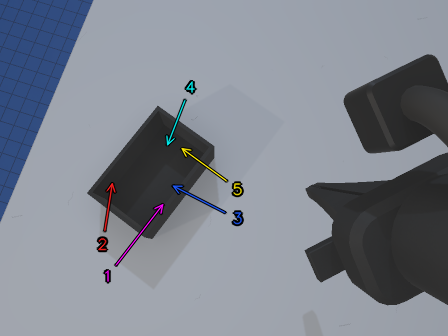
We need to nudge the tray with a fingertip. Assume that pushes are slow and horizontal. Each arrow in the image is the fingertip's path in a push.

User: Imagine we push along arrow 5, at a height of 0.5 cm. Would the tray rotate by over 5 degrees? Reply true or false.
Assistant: true
